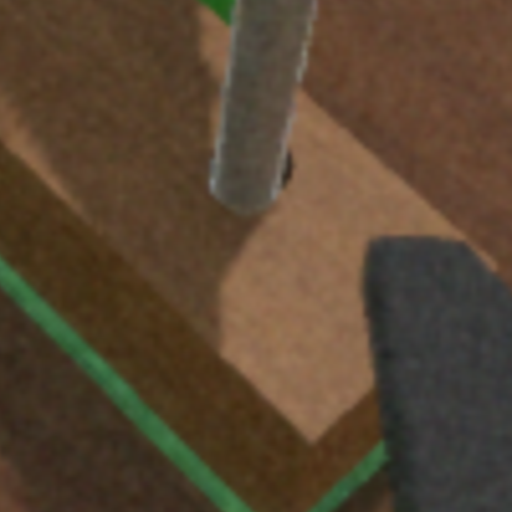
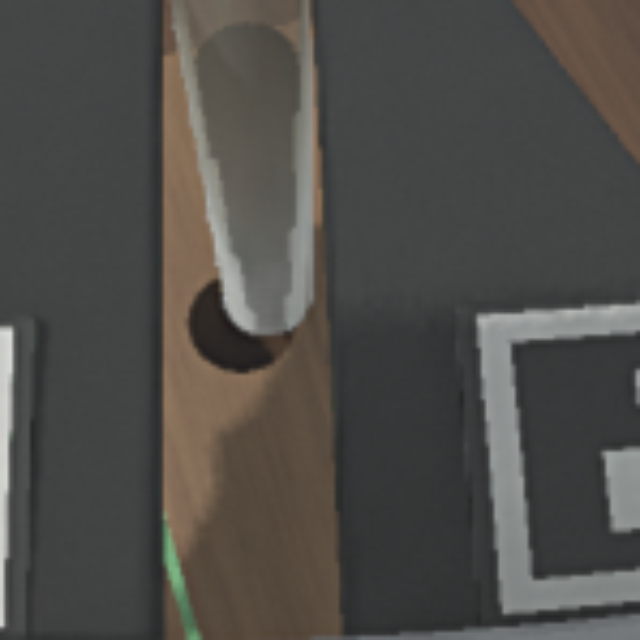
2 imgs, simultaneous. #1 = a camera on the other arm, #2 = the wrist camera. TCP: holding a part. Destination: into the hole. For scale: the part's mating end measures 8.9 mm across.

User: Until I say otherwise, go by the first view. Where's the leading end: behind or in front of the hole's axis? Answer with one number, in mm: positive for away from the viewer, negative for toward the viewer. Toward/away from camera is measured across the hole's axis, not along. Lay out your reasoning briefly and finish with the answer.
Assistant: The first view: leading end at (244, 187), hole at (251, 164)
The second view: leading end at (267, 296), hole at (241, 322)
Let g be the gap along the axis, d the offset away from the first view's camera, and s the offset to the right in the first view
s ≈ -0.4 mm
In the first view it looks -3.2 mm out along the axis: 0.45 g + 0.9 d = -3.2
In the second view it looks 2.6 mm out along the axis: 0.31 g - 0.73 d + 0.61 s = 2.6
Solving: g = 0.4 mm, d = -3.7 mm
Answer: -3.7
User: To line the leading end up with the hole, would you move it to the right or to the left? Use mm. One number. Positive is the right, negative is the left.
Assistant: +0.4
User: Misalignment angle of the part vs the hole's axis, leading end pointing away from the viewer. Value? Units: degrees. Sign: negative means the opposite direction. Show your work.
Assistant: Leading end at (244, 187)
30 mm back along its center line: (264, 67)
If it were straight, that would be at (262, 77)
The difference has a component of 10.9 px away from the viewer
At about 7.48 px/mm, that's 10.9 / 7.48 = 1.5 mm
Its upper end leans asin(1.5 / 30) = 3° that way, so its leading end points toward the viewer
Answer: -3
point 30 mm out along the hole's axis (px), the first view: (270, 52)
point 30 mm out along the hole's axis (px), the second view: (238, 214)
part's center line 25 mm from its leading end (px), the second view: (260, 215)
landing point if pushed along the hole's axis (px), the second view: (267, 297)
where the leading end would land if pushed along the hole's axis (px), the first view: (244, 188)
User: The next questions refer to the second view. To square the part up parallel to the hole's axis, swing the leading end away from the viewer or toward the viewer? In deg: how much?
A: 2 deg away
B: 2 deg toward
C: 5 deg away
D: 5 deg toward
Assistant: B
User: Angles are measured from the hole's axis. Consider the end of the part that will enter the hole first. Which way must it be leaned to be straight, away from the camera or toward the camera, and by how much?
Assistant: Toward the camera, 2°
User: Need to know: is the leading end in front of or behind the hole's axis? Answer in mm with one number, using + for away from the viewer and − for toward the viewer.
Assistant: +2.7
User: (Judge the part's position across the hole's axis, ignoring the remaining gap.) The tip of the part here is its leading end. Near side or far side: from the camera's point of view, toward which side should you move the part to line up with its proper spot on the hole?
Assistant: Near side
